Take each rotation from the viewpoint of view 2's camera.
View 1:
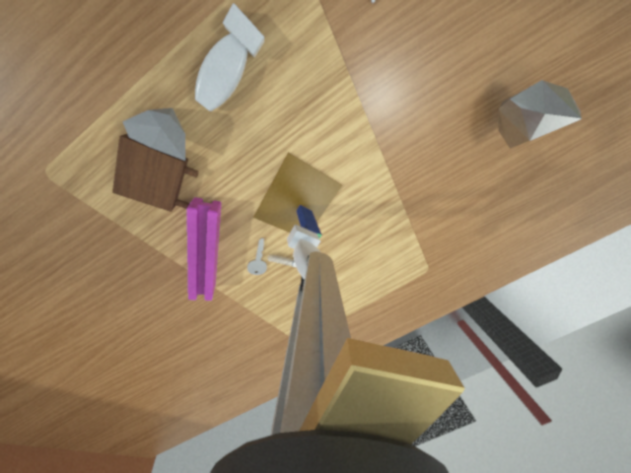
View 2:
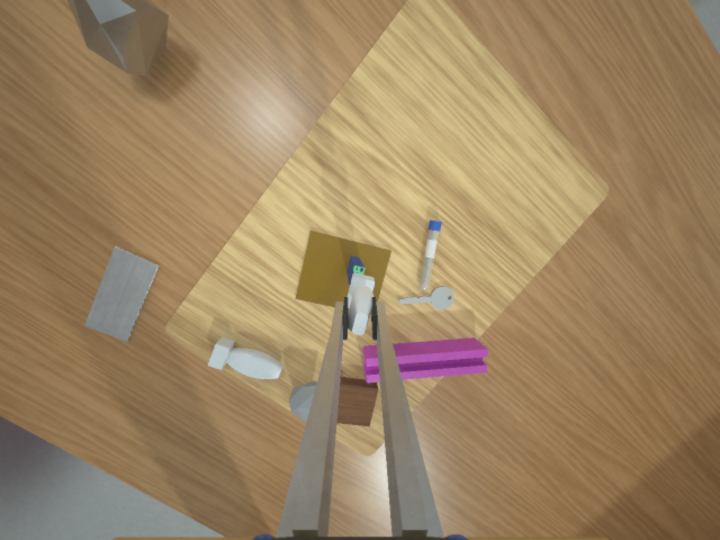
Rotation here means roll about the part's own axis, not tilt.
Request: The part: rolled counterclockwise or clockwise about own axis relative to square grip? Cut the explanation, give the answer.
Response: Clockwise
